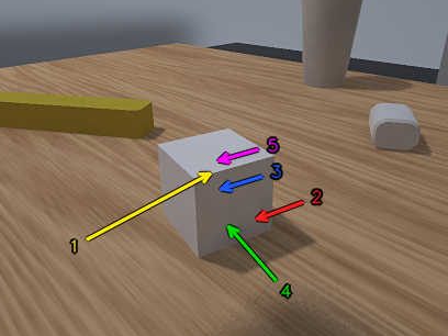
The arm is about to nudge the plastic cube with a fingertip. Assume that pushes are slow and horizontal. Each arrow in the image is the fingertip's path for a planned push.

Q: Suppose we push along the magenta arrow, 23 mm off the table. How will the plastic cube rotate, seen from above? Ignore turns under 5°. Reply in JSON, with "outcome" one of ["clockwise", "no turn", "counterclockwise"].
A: {"outcome": "counterclockwise"}
